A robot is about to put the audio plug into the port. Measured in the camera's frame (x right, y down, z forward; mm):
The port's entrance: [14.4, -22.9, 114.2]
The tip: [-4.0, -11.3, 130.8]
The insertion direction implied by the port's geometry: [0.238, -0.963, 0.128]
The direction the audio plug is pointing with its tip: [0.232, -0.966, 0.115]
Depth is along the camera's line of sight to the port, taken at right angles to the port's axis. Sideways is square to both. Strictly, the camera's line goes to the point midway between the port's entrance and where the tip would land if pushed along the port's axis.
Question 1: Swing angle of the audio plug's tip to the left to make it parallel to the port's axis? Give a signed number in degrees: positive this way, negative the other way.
-0.4
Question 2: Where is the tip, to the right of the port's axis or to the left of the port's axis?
Left
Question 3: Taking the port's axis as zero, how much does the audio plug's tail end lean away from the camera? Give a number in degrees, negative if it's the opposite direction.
+0.8
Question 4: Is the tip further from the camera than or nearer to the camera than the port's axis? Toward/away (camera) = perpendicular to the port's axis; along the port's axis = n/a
Further
